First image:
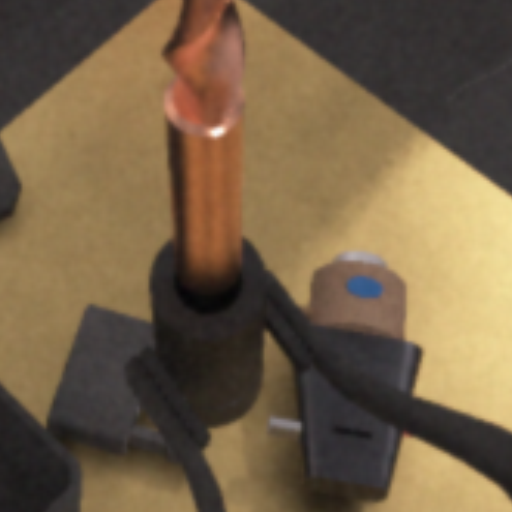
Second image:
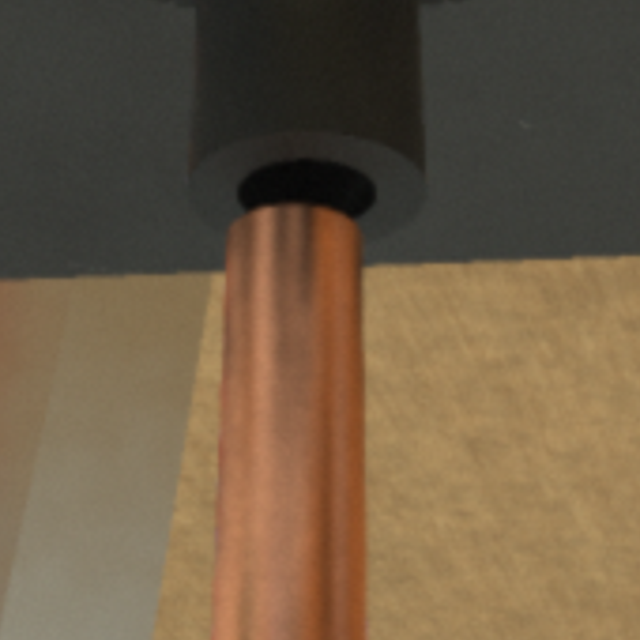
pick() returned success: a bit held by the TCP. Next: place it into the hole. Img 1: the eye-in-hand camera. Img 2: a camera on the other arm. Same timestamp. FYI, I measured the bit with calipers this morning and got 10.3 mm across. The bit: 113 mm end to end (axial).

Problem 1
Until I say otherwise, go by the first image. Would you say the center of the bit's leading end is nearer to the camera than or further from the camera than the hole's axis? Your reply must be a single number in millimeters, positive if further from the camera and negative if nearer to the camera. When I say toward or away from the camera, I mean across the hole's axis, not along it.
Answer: +1.6
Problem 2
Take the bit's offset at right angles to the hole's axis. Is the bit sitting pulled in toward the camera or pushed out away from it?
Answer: Pushed out away from the camera, 1.6 mm.
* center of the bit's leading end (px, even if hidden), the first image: x=207, y=265
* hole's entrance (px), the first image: x=208, y=281
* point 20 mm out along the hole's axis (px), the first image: x=206, y=223
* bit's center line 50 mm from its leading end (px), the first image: x=204, y=99
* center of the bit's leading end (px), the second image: x=294, y=226
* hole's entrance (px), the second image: x=306, y=194
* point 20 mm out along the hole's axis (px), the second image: x=305, y=447
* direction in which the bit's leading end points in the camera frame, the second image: [0.00, -0.81, 0.59]
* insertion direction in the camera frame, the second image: [0.00, -0.81, 0.59]
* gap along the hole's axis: 2.0 mm
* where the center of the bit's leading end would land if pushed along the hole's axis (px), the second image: x=295, y=203
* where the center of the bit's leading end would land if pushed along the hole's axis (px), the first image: x=208, y=271
